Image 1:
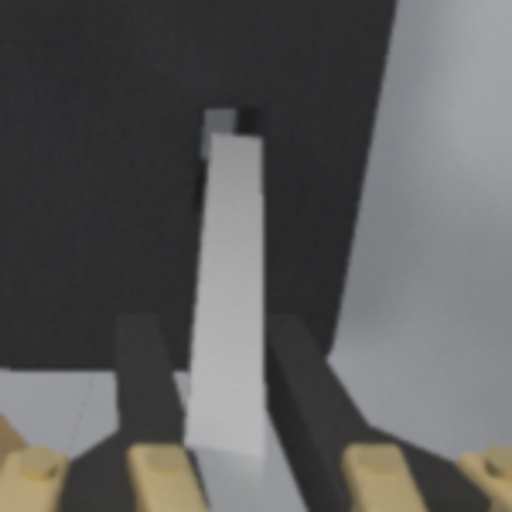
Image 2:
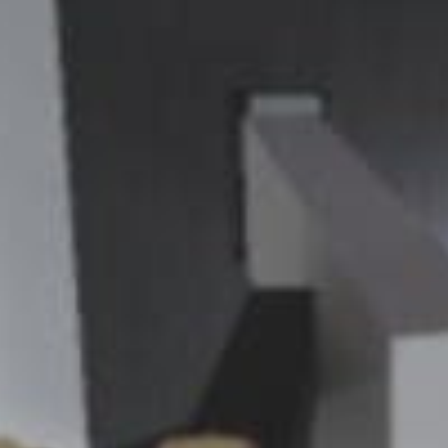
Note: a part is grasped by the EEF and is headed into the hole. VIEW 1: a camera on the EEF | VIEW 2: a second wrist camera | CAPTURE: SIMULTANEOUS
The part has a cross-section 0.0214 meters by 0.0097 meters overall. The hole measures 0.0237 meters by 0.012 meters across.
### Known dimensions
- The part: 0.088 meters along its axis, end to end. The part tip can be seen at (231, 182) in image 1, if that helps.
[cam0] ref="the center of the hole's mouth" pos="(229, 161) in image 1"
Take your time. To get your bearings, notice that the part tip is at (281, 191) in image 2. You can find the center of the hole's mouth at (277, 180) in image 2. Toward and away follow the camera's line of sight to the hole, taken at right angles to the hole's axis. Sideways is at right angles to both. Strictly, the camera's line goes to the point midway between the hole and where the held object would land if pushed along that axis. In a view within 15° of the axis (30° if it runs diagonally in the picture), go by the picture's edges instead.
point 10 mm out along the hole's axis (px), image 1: (239, 185)
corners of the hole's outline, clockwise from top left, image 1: (206, 111), (264, 112), (251, 209), (196, 209)
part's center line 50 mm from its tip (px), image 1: (224, 330)
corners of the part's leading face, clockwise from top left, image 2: (243, 114), (315, 112), (318, 265), (248, 269)
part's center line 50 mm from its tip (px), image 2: (353, 307)
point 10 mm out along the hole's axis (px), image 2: (271, 197)
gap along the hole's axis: 8 mm
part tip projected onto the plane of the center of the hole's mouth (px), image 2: (286, 178)
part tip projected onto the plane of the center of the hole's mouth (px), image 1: (223, 162)

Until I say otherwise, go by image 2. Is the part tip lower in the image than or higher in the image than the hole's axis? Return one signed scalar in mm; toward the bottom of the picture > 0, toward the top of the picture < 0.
0

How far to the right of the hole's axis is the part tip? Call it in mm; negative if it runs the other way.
1

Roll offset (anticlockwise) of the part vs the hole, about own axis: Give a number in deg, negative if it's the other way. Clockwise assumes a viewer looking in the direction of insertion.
0

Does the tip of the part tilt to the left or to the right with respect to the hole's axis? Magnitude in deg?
left, 13°

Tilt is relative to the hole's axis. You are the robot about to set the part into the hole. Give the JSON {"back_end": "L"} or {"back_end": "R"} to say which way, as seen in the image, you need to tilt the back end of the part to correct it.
{"back_end": "L"}
